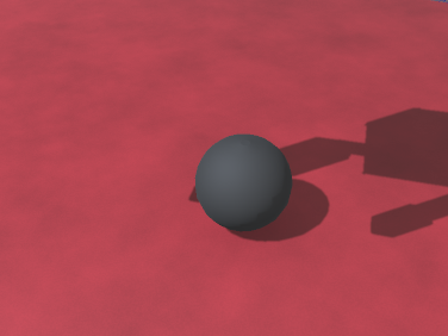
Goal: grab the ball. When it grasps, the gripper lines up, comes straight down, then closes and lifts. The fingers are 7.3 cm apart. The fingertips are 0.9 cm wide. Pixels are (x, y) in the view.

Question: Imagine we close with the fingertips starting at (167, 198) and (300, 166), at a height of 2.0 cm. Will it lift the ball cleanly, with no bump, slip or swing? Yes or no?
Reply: Yes
